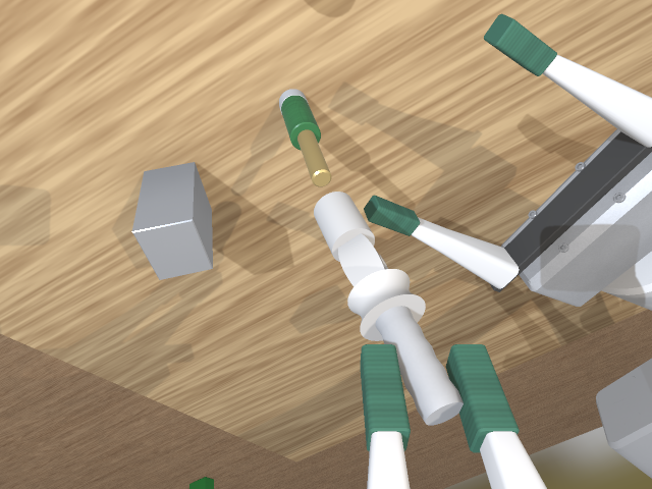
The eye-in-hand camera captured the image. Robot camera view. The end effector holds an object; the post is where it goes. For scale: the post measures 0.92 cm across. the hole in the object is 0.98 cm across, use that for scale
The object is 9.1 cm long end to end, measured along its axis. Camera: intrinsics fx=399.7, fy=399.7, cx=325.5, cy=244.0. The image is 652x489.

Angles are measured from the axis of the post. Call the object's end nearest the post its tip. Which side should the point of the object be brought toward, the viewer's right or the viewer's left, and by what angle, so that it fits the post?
The viewer's right, 5°

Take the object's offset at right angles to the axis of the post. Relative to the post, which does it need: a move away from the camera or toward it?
toward
